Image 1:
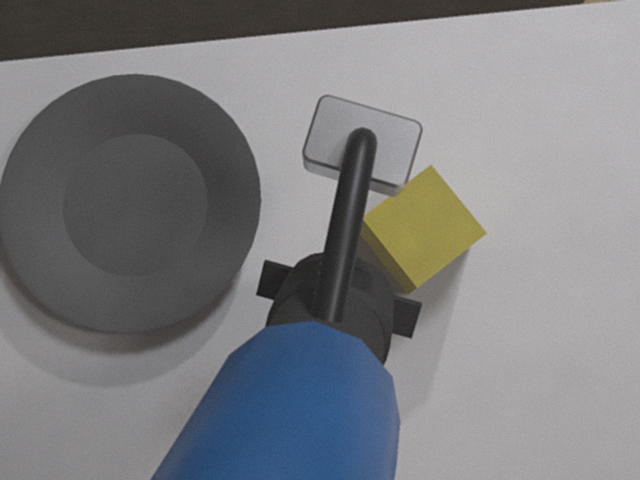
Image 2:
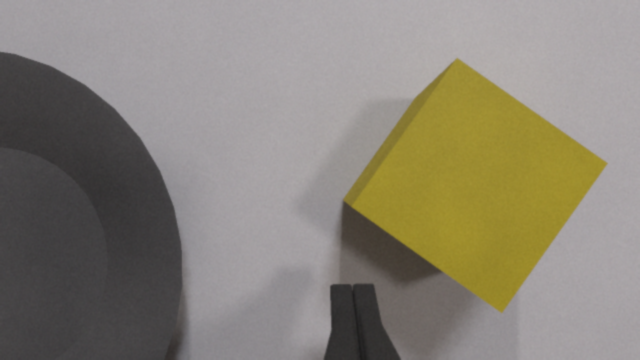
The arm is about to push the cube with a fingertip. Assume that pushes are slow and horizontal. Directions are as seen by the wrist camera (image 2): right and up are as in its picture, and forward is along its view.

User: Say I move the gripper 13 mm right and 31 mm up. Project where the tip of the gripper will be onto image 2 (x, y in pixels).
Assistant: (392, 197)

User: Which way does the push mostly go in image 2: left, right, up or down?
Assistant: up

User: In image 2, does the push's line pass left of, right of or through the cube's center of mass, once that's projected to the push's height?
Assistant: Left of it

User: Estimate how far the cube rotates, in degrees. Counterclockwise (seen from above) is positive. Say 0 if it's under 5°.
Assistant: -16

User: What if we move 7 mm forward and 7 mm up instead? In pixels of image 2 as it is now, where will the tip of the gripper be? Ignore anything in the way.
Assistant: (350, 267)

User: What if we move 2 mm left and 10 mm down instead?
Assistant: (345, 325)

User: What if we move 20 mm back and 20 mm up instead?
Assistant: (358, 240)

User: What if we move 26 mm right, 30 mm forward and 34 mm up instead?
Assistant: (410, 185)

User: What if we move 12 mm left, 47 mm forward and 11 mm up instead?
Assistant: (317, 238)

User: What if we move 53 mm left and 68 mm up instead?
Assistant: (188, 84)

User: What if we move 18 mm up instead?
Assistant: (351, 239)
